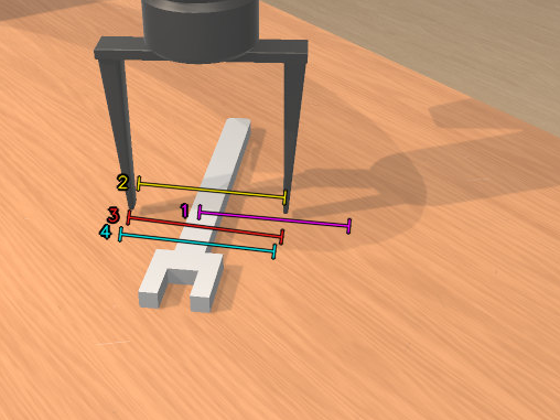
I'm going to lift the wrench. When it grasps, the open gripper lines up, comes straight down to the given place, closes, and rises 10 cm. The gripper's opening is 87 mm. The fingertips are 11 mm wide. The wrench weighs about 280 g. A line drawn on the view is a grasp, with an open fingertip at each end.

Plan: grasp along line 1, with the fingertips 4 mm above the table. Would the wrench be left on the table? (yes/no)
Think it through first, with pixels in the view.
Open fingertips: (199, 212) and (349, 226)
Way in: a finger hits the wrench at (200, 199).
Answer: yes
